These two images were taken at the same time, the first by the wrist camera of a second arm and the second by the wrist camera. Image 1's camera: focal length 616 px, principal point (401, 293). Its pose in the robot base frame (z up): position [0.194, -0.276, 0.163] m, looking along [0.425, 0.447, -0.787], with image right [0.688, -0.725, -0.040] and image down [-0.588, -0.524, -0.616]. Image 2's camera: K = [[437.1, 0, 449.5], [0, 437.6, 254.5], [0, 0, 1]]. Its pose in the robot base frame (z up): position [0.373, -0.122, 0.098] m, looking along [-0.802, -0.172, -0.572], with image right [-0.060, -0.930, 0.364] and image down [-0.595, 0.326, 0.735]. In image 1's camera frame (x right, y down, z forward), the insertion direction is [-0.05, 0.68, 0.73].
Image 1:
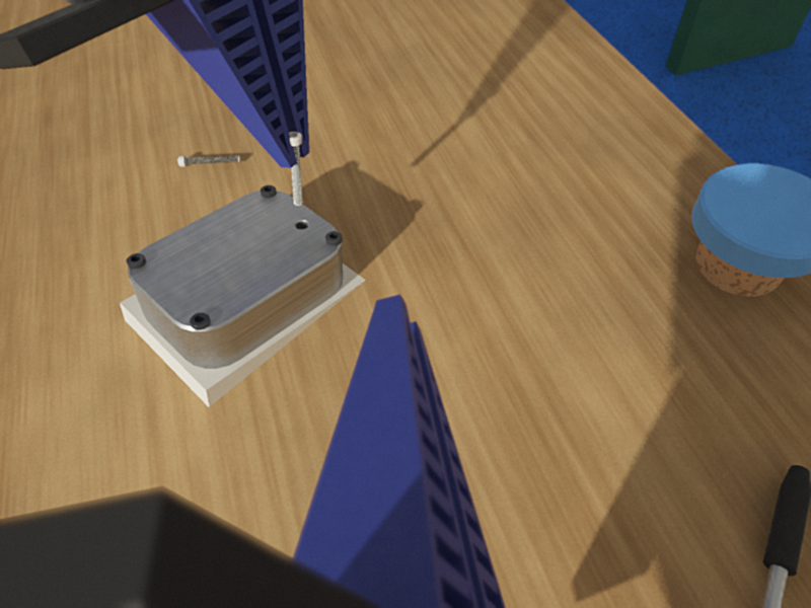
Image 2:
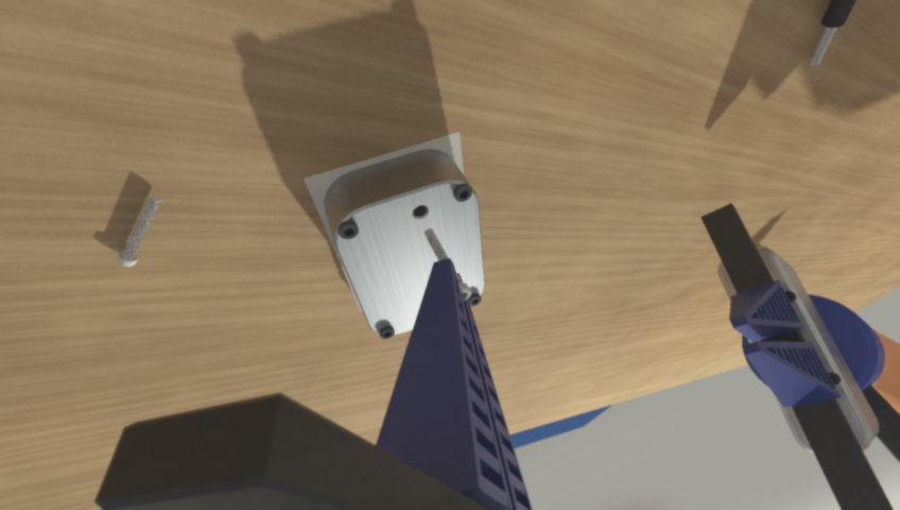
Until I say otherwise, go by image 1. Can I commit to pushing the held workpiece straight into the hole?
Yes. It's lined up and straight, so guide it straight in.
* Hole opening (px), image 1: (301, 224)
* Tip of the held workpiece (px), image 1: (298, 203)
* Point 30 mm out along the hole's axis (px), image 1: (294, 151)
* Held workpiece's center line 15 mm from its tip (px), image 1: (295, 165)
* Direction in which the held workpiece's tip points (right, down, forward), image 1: [-0.07, 0.69, 0.72]
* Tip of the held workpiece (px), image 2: (428, 232)
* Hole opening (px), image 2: (420, 212)
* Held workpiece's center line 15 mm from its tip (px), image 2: (447, 266)
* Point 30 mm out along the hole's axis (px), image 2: (456, 281)
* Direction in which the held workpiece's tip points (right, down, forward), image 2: [-0.36, -0.63, 0.69]
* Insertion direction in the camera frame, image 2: [-0.35, -0.66, 0.67]
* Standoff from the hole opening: 9.3 mm
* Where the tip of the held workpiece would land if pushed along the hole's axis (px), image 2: (418, 213)
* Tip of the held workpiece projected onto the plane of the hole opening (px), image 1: (300, 223)
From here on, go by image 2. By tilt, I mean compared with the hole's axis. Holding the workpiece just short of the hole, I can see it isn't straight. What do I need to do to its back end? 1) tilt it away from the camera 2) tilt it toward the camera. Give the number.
1
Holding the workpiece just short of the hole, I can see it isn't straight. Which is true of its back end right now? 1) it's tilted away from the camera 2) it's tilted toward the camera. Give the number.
2
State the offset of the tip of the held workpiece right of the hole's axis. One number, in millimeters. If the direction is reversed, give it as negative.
-0.6
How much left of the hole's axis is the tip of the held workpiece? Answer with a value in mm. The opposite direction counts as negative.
0.6
